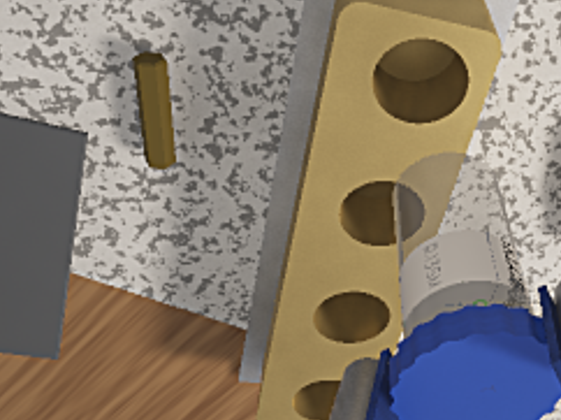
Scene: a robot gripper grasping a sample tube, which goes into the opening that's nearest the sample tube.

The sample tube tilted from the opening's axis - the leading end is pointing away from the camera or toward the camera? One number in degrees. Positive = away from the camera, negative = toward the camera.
0.0

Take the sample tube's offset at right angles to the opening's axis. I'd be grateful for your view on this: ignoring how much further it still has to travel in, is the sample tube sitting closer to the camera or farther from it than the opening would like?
farther

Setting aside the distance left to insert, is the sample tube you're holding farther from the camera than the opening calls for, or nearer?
Farther

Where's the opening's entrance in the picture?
[421, 82]

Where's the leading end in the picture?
[446, 193]

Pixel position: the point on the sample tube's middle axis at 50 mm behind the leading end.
[473, 344]

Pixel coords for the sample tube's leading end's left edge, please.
[398, 201]

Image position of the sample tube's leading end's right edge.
[493, 185]

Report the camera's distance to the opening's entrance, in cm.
21.0 cm

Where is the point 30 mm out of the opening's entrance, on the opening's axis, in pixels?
[430, 138]

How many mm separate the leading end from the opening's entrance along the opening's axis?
42.6 mm

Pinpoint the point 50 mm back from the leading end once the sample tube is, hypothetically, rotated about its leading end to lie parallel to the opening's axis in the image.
[473, 344]

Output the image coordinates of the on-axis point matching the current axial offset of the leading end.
[434, 166]

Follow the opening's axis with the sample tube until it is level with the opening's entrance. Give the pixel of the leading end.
[431, 108]
